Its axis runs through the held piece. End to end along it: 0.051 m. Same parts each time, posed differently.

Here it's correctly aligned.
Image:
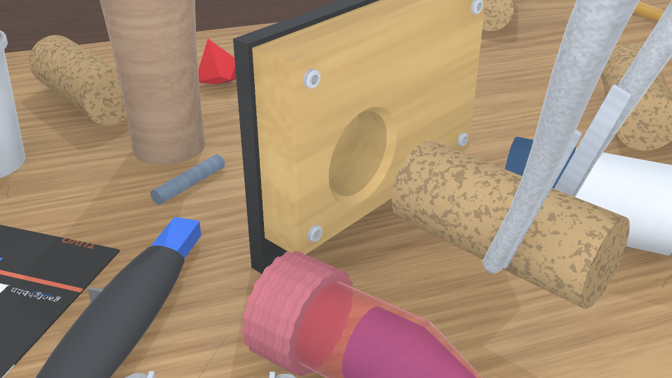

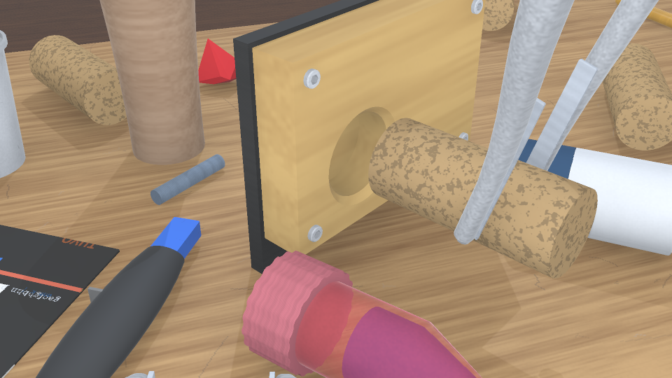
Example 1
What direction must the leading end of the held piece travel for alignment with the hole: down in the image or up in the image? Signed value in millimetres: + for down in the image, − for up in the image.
+3.2

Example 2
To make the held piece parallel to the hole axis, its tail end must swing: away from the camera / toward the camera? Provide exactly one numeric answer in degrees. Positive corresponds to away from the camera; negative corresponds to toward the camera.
0.0

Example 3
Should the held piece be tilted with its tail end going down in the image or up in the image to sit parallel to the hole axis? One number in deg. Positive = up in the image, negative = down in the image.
0.0

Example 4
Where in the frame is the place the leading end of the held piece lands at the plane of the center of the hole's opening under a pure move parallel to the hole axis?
[367, 145]
